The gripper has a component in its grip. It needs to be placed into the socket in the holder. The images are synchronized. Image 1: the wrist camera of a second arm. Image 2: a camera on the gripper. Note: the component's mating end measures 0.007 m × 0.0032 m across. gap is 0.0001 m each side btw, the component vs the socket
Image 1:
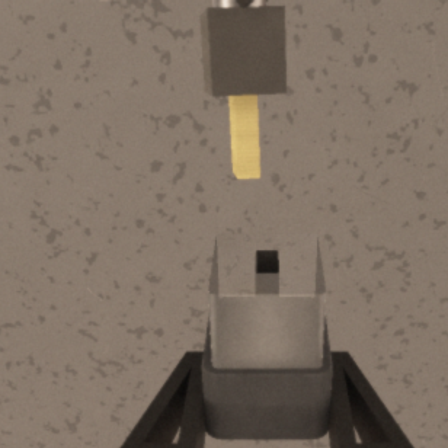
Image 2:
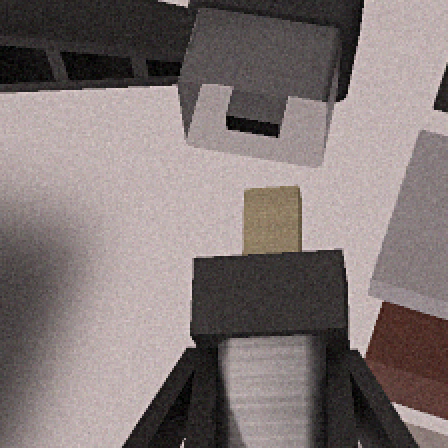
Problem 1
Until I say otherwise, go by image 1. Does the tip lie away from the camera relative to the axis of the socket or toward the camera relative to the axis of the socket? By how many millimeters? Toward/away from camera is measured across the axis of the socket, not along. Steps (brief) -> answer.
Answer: Image 1: tip at (246, 174), socket at (267, 261)
Image 2: tip at (273, 193), socket at (252, 126)
Let g be the gap along the axis, d the offset away from image 1's camera, and s the offset to the right in image 1
s ≈ -2.9 mm
In image 1 it looks 12.1 mm out along the axis: 0.9 g + 0.45 d + 0.01 s = 12.1
In image 2 it looks 4.6 mm across the axis (right is positive): 0.99 d + 0.17 s = 4.6
Solving: g = 10.9 mm, d = 5.1 mm
Answer: away, 5.1 mm

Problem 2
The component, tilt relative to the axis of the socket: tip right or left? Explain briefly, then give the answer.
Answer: Tip at (246, 174)
20 mm back along its center line: (239, 18)
If it were straight, that would be at (243, 20)
The difference has a component of 4.9 px left
At about 7.83 px/mm, that's 4.9 / 7.83 = 0.6 mm
Its back end leans asin(0.6 / 20) = 2° that way, so its tip points right
Answer: right

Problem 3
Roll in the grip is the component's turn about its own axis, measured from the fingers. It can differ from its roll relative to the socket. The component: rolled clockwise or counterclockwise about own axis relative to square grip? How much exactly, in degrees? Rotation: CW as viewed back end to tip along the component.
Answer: counterclockwise, 8 deg

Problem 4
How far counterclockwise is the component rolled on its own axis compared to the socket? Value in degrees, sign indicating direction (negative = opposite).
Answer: +8

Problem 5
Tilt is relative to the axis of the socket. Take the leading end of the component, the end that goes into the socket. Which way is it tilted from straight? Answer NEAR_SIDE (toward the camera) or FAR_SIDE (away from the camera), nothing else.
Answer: NEAR_SIDE

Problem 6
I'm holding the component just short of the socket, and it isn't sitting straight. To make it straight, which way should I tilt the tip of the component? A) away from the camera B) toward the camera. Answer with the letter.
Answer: A
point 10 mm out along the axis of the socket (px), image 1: (267, 195)
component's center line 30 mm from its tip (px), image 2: (271, 421)
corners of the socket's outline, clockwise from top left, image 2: (225, 115), (278, 124), (278, 138), (226, 129)
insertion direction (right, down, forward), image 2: [0.21, -0.90, 0.38]
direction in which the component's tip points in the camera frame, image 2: [0.02, -0.91, 0.42]
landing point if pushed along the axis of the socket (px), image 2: (289, 120)
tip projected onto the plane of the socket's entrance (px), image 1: (247, 246)

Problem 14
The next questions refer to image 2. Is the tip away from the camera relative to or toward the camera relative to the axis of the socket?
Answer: toward

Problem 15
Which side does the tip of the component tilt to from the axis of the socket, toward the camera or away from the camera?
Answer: away
